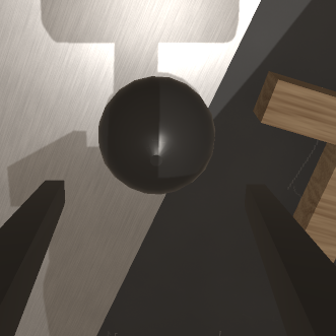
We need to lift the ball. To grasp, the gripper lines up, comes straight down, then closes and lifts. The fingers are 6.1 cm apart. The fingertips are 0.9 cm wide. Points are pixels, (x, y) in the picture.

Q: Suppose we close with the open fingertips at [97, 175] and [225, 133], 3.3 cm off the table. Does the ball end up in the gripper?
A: Yes
